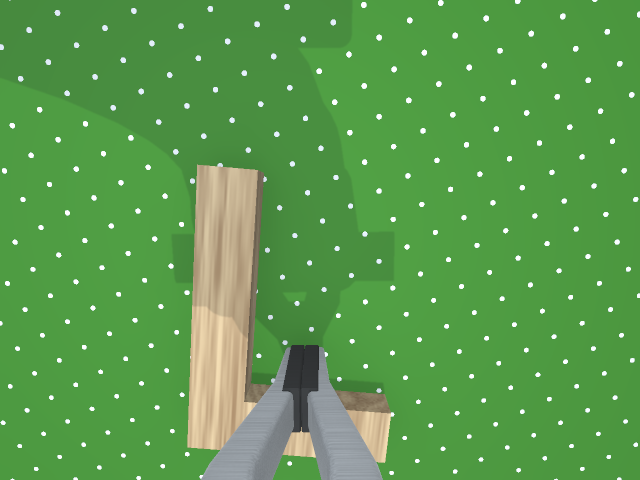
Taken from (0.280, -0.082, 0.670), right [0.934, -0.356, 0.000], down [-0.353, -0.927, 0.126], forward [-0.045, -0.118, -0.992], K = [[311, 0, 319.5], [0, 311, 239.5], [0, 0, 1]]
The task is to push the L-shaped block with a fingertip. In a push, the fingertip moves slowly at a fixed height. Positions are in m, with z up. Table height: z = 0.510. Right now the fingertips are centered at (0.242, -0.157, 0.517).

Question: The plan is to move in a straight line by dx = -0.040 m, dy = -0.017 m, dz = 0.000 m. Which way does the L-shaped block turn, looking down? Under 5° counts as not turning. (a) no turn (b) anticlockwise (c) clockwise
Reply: c

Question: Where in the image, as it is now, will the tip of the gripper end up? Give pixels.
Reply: (246, 414)

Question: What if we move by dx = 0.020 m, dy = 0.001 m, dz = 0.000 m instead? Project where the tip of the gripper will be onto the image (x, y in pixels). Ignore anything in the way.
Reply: (340, 347)

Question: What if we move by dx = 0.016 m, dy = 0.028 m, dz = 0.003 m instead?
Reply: (314, 305)

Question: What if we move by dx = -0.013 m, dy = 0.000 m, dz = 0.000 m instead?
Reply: (282, 369)

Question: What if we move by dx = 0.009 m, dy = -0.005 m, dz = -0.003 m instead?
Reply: (324, 361)

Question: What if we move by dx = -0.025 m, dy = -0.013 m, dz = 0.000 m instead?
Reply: (270, 399)
